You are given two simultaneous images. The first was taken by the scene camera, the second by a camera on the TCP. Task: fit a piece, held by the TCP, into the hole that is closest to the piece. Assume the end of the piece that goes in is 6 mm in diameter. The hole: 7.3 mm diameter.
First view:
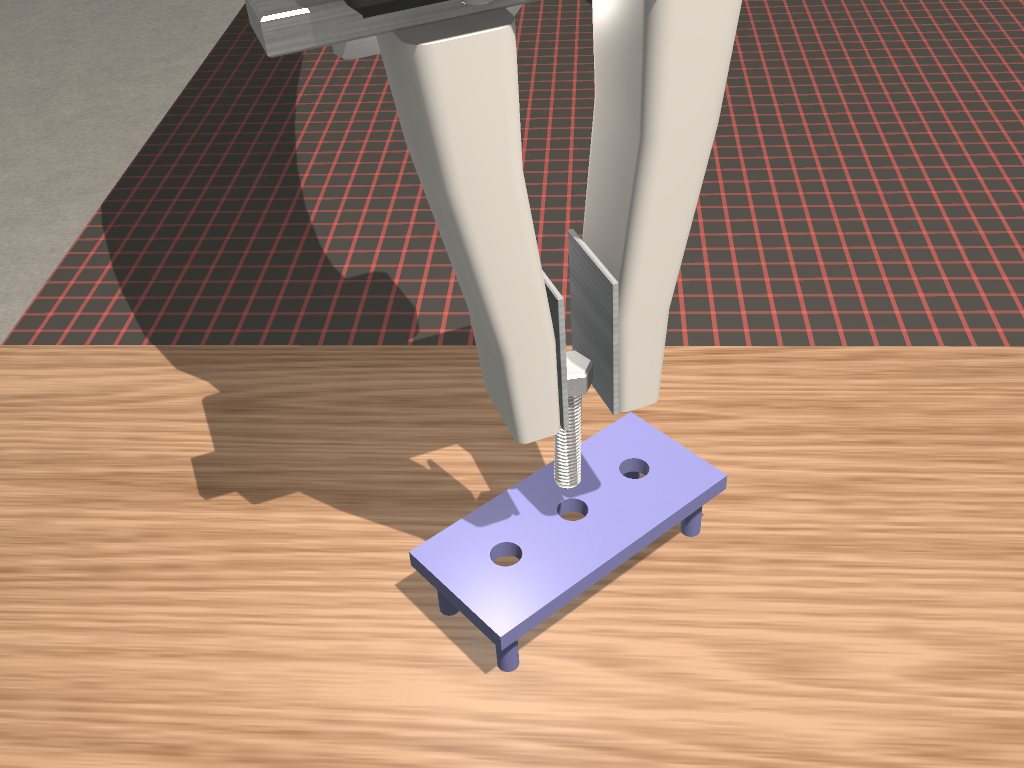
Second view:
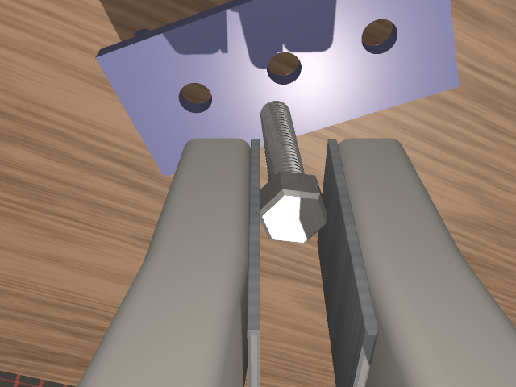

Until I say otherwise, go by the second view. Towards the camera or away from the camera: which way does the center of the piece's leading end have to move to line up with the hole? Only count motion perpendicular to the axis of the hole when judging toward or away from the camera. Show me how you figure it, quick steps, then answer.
The second view: tip at (275, 113), hole at (284, 68)
The first view: tip at (567, 480), hole at (572, 509)
Let g be the gap along the axis, d the offset away from the second view's camera, and s the offset to the right in the second view
s ≈ -3.0 mm
In the second view it looks 8.1 mm out along the axis: 0.41 g + 0.91 d + 0.03 s = 8.1
In the first view it looks 6.5 mm out along the axis: 0.7 g - 0.61 d + 0.37 s = 6.5
Solving: g = 13.4 mm, d = 2.9 mm
Final answer: towards

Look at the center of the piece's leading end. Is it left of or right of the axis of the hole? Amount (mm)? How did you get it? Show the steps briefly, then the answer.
Tip at (275, 113), hole at (284, 68)
Gap along the axis ≈ 13.4 mm
Pushed straight in, it lands at (271, 83)
Its miss has a component of 14.0 px left
Scale that way ≈ 4.7 px/mm
Offset = 14.0 / 4.7 = 3.0 mm
Final answer: 3.0 mm left

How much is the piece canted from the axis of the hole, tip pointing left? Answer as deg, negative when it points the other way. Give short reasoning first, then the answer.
Tip at (275, 113)
30 mm back along its center line: (292, 210)
If it were straight, that would be at (285, 213)
The difference has a component of 7.5 px right
At about 6.81 px/mm, that's 7.5 / 6.81 = 1.1 mm
Its back end leans asin(1.1 / 30) = 2° that way, so its tip points left
Final answer: 2
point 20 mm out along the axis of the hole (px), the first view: (571, 446)
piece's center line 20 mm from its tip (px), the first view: (567, 410)
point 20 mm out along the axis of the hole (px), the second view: (291, 115)
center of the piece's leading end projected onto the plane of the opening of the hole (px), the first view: (568, 522)

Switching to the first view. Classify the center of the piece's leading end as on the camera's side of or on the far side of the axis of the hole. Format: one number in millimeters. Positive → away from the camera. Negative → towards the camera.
-4.0

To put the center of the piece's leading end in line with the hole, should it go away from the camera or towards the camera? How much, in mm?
4.0 mm away
